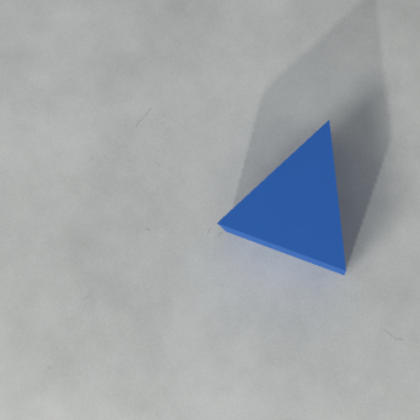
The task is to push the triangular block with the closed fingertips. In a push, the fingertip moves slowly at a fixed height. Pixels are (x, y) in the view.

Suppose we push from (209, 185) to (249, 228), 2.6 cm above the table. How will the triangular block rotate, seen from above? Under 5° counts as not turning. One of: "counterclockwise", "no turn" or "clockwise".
counterclockwise
